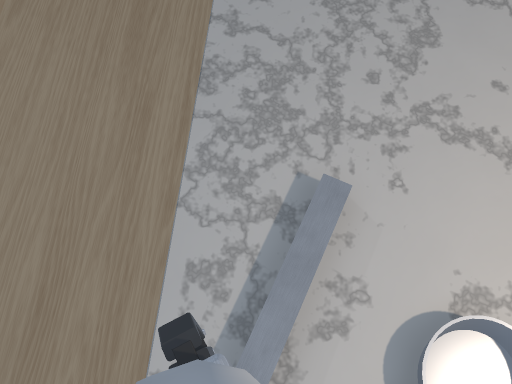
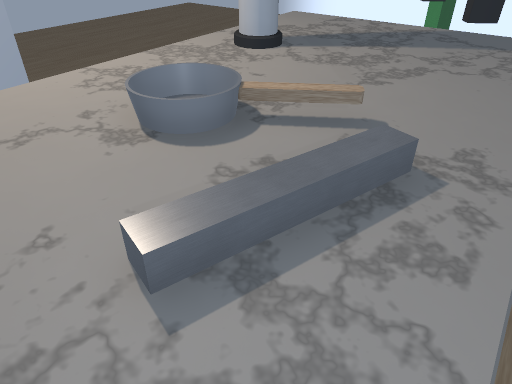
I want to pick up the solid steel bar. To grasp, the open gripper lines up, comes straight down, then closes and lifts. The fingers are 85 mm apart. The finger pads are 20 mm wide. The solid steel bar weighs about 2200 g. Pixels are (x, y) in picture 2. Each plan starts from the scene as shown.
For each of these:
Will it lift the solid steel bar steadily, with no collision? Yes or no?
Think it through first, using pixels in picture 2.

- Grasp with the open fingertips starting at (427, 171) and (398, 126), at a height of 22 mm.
Way in: clear.
The fingers overlap it by 10 mm from their tips.
They meet a corner or a slope.
That's too steep for friction to hold.
Answer: No

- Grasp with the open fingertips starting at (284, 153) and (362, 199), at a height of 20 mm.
Way in: clear.
The fingers overlap it by 11 mm from their tips.
Width at the pads: 37 mm
Once gripped, the pads press on it head-on.
Weight: about 2200 g
Center of mass: (292, 191), 28 mm horizontally from the middle of where it's gripped
That's more twist than the pads can resist.
Answer: No
